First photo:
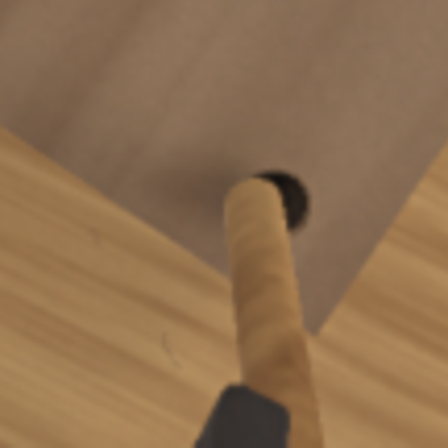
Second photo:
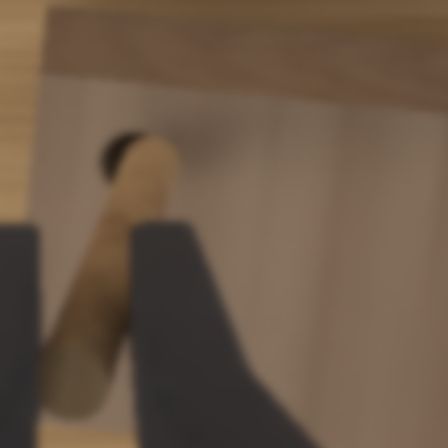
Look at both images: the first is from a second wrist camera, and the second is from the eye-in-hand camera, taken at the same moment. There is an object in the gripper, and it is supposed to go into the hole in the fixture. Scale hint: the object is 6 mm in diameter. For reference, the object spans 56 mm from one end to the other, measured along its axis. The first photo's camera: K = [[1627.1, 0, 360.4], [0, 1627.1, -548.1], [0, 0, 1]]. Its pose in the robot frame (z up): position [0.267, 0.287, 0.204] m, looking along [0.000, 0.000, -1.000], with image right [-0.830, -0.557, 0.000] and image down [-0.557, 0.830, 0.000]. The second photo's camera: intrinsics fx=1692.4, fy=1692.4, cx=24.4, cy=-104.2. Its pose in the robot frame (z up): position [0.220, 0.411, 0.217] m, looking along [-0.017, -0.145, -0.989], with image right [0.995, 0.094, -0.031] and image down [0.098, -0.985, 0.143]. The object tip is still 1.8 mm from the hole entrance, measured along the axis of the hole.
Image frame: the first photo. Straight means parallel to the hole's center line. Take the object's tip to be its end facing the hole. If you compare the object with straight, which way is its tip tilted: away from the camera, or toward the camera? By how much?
Toward the camera, 3 degrees
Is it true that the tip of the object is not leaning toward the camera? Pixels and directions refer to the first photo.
No
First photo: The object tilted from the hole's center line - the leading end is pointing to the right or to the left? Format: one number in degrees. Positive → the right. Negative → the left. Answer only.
-8
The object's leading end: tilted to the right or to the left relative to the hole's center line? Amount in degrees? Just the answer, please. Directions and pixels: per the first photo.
left, 8°
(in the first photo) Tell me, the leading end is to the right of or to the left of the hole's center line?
left
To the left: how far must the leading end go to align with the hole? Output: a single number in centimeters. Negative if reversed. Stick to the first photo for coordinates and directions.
-0.2
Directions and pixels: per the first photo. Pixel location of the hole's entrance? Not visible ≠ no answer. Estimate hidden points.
(274, 205)
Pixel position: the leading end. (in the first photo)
(253, 207)
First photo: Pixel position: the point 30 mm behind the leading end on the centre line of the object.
(279, 396)
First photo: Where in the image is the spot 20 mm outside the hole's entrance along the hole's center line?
(263, 308)
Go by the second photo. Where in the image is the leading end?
(152, 163)
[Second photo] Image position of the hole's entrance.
(131, 162)
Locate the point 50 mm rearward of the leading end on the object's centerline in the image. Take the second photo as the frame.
(82, 351)
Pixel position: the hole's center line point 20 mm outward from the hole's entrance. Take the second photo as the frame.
(138, 223)
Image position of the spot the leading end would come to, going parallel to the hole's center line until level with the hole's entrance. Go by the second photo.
(151, 159)
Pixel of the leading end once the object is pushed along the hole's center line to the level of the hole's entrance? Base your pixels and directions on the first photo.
(254, 199)
